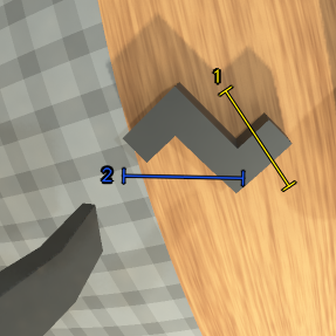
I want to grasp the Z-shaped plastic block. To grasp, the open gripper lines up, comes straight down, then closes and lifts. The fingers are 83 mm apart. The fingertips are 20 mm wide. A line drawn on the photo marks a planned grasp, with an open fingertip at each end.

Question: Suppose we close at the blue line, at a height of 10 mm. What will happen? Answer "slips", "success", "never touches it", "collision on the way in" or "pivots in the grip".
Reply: collision on the way in
